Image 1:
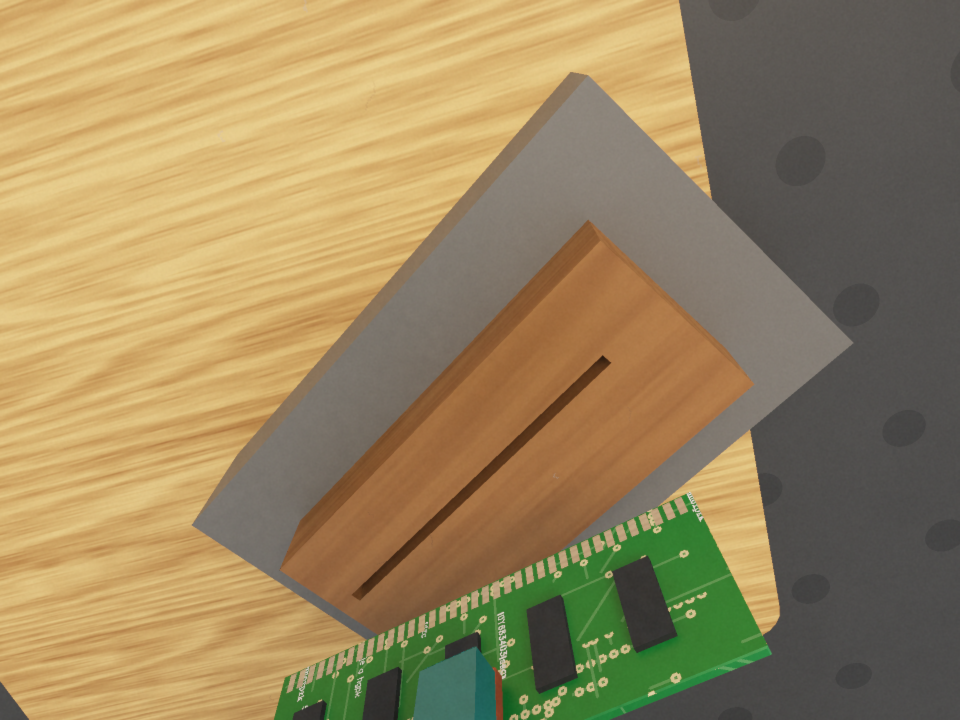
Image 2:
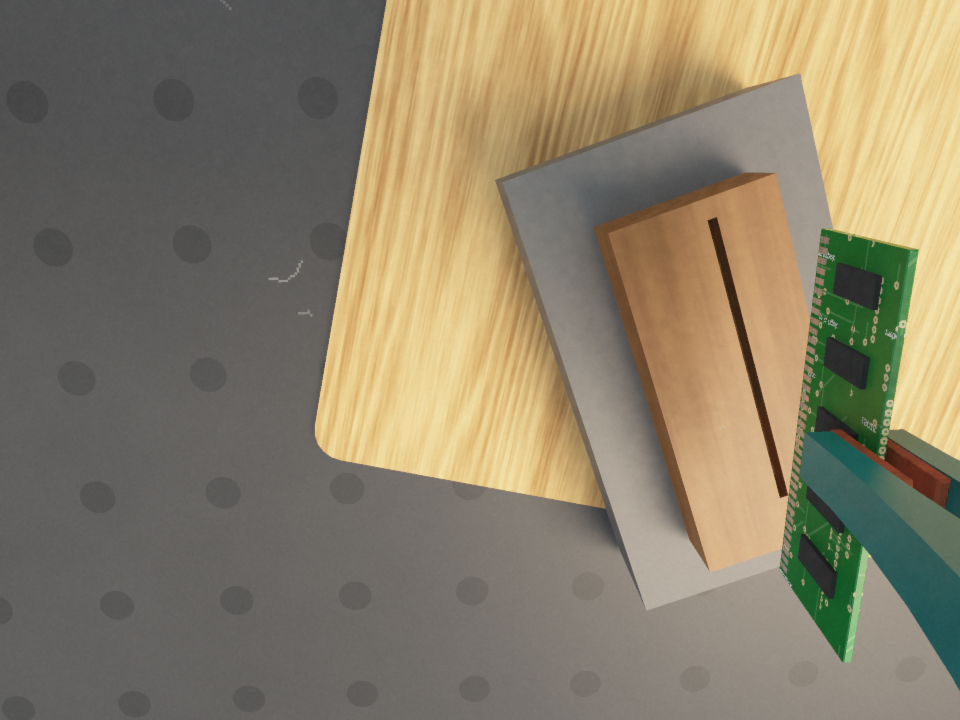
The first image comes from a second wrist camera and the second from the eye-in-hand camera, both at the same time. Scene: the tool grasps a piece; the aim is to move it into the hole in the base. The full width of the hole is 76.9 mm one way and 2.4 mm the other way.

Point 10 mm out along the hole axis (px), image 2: (767, 377)
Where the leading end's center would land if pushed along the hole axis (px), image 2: (744, 371)
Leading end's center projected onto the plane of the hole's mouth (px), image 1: (480, 489)
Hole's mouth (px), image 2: (750, 365)
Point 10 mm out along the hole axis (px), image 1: (469, 517)
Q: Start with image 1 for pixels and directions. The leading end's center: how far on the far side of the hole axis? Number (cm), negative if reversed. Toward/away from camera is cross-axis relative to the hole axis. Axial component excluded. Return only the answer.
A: 0.02
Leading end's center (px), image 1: (477, 592)
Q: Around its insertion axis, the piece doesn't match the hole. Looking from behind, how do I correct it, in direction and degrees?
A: Counter-clockwise by 19°
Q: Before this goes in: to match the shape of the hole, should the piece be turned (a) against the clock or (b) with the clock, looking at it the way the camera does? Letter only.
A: a
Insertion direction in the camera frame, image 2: [-0.04, -0.26, 0.96]
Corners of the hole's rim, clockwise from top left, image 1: (353, 592), (599, 358), (607, 366), (362, 598)
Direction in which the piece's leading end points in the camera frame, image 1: [-0.03, -0.43, 0.90]
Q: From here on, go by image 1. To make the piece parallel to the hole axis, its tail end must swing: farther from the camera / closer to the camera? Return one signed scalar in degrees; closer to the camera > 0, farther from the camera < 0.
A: 2
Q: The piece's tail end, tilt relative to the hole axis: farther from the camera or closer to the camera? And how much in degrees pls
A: 2° farther
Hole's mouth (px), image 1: (471, 488)
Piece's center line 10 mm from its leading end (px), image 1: (479, 640)
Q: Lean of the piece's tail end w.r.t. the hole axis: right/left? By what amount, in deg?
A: 3° right
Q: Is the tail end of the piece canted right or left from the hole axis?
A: Right
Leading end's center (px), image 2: (802, 411)
